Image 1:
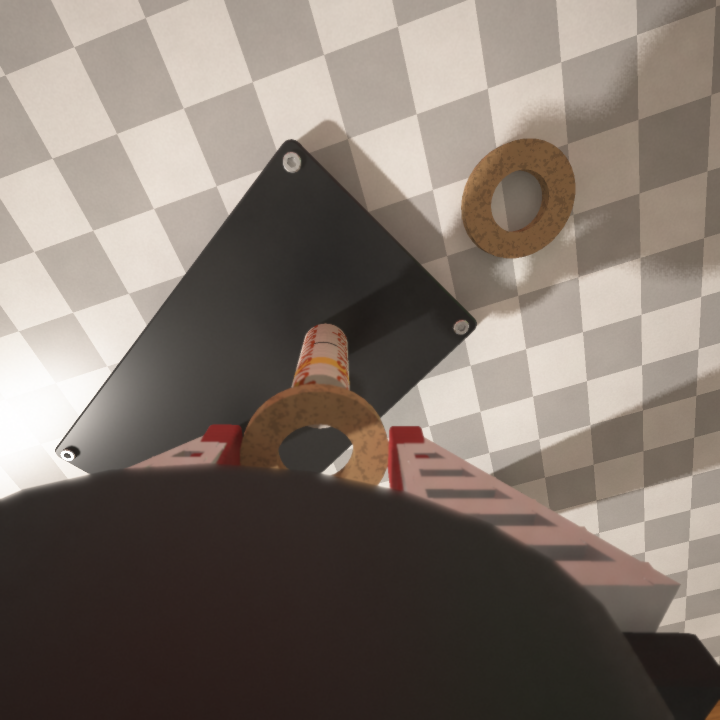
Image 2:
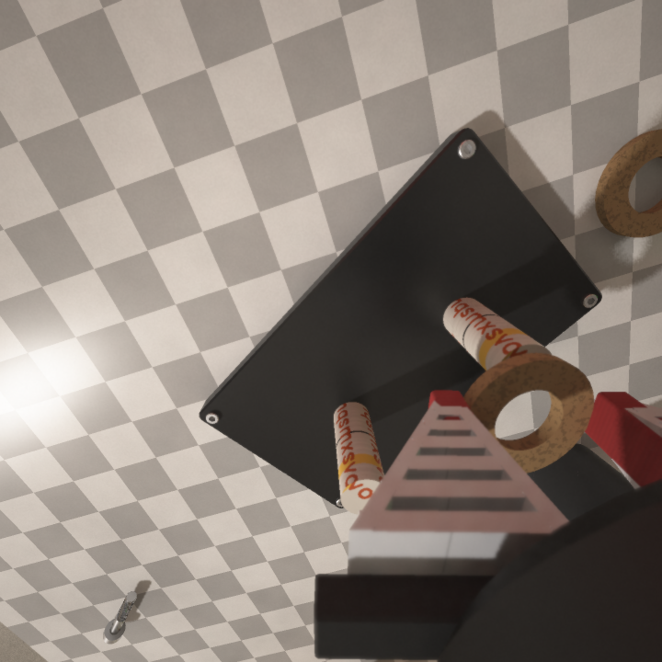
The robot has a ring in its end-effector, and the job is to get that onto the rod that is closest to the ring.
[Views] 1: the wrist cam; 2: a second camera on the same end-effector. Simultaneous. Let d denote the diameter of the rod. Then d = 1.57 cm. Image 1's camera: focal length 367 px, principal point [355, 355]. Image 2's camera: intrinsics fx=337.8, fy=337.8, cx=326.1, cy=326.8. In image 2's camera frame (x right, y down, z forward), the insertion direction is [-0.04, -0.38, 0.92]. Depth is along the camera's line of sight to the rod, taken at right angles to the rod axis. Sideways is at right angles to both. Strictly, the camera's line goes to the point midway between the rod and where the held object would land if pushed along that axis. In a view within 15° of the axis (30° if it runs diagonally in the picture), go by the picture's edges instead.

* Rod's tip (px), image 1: [319, 402]
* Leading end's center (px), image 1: [316, 447]
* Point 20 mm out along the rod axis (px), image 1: [314, 450]
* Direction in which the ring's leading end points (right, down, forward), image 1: [-0.11, -0.35, 0.93]
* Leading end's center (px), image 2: [518, 411]
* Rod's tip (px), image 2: [525, 369]
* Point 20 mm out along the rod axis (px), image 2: [577, 414]
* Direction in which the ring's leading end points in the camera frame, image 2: [-0.11, -0.35, 0.93]
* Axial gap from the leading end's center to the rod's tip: 3.1 mm
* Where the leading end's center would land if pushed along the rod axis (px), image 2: [512, 405]
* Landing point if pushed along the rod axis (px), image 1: [316, 440]
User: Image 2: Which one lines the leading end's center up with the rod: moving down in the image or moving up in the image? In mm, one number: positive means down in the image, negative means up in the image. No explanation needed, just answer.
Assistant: -9.5
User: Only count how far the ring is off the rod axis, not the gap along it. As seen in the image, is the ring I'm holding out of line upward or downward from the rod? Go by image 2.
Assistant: downward
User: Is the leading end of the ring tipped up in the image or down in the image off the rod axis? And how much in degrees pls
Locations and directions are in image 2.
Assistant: Down, 4°
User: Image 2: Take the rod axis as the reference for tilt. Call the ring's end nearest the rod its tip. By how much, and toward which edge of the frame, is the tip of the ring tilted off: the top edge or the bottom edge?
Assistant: 4° toward the bottom edge
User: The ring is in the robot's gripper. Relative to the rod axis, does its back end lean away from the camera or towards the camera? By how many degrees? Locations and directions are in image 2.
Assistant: Away, 2°
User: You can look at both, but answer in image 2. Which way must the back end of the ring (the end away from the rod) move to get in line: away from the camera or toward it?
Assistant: Toward it
